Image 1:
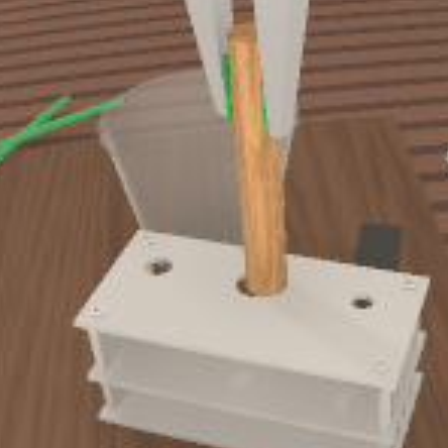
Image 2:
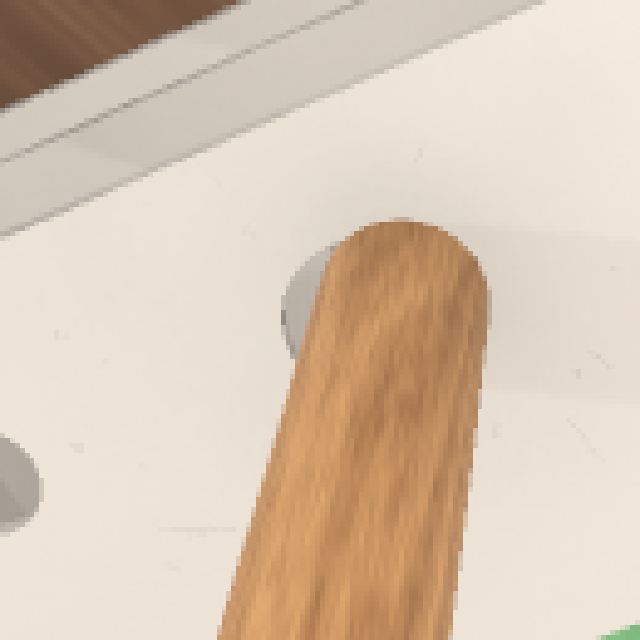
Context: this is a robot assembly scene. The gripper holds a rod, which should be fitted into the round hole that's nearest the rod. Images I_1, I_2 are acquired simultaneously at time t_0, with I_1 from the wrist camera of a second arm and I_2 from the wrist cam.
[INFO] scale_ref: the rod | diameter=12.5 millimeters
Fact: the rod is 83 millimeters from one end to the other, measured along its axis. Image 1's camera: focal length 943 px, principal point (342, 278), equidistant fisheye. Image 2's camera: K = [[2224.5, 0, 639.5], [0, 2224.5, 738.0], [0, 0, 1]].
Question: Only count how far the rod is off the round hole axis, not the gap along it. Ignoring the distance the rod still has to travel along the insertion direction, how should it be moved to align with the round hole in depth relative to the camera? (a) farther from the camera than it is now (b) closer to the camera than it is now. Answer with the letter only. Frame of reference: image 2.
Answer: a

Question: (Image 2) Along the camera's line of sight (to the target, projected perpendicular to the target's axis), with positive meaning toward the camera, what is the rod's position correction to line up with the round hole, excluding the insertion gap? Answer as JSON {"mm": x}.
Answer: {"mm": -2}

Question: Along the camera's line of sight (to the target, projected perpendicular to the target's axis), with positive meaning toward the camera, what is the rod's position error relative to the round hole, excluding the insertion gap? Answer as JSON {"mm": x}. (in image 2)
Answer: {"mm": 2}

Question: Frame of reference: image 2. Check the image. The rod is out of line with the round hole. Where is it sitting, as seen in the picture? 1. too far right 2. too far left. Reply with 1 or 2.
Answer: 1

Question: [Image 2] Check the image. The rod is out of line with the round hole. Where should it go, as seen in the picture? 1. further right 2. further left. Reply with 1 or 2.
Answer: 2

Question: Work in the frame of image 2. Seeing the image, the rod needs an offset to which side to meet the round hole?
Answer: The left
